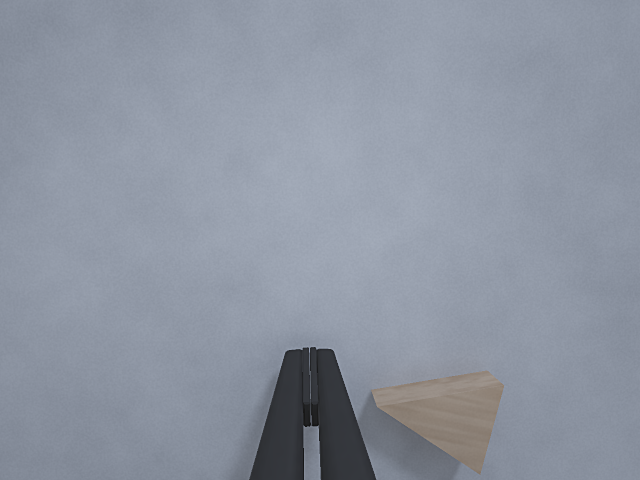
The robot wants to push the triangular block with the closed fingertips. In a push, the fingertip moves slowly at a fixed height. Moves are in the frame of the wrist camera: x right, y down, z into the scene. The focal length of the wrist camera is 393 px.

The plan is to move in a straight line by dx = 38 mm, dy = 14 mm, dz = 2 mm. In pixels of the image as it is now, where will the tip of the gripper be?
(419, 396)

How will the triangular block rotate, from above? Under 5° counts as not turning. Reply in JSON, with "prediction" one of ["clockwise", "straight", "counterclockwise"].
{"prediction": "counterclockwise"}

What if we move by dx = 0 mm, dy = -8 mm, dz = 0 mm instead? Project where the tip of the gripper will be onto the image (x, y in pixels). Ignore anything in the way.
(309, 334)

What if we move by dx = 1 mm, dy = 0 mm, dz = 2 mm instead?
(313, 356)

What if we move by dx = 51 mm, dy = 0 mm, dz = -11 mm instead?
(472, 369)

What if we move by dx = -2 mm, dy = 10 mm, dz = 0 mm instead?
(303, 387)
